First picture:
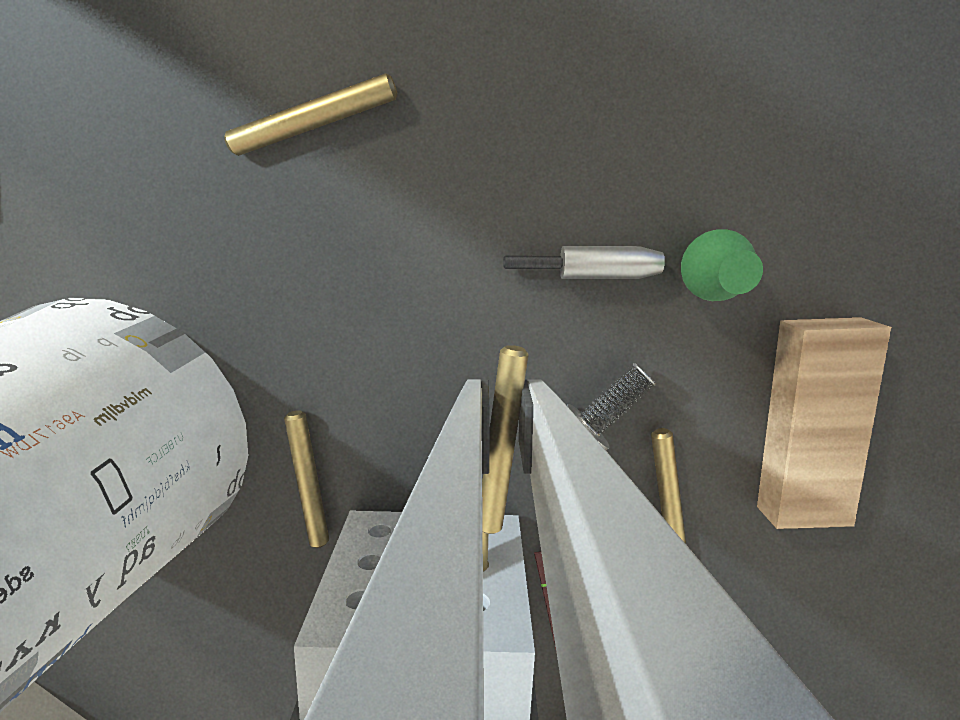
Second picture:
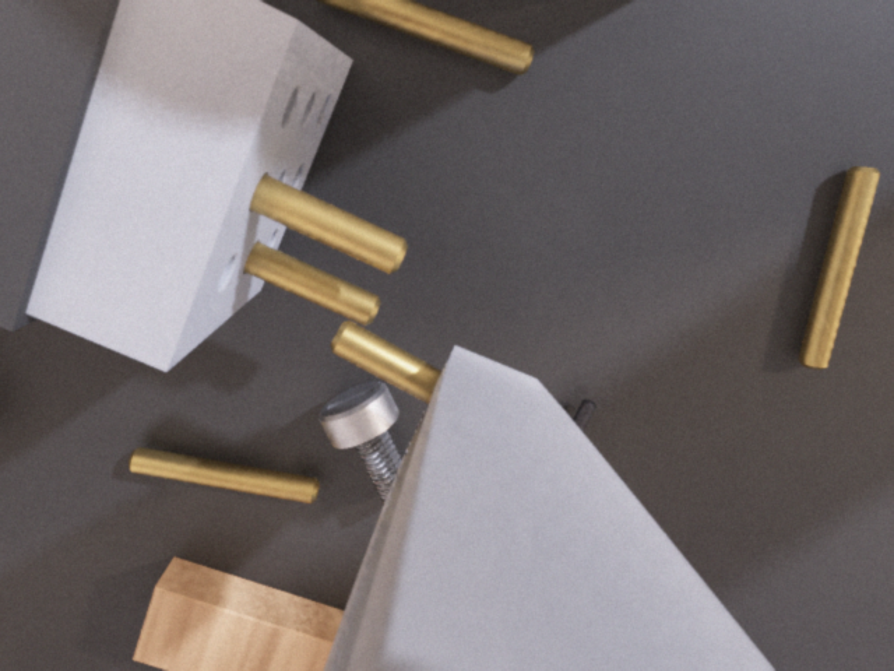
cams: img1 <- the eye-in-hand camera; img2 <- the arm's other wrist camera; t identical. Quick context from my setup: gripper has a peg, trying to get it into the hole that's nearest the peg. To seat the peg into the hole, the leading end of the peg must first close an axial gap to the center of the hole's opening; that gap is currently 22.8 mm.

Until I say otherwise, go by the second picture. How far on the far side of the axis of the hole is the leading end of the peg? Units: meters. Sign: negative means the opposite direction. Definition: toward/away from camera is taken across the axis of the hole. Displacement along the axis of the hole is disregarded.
0.0022
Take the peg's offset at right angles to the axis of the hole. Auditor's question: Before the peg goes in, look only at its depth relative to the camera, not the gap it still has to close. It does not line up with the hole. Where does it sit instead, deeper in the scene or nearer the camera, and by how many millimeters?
Deeper in the scene, 2.2 mm
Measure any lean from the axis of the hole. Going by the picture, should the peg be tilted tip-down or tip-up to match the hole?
tip-down
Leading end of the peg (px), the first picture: [489, 528]
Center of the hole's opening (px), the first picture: [475, 602]
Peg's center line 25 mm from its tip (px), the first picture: [501, 444]
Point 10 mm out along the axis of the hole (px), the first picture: [476, 571]
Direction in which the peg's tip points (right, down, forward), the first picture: [-0.12, 0.95, 0.29]
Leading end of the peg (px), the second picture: [336, 333]
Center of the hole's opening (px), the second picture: [228, 272]
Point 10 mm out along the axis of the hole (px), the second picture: [278, 294]
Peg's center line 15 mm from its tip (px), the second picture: [404, 370]
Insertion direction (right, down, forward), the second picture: [-0.90, -0.41, -0.12]
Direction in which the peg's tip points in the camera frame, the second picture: [-0.86, -0.48, -0.15]
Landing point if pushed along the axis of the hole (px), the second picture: [224, 284]
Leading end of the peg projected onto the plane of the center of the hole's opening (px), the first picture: [486, 598]
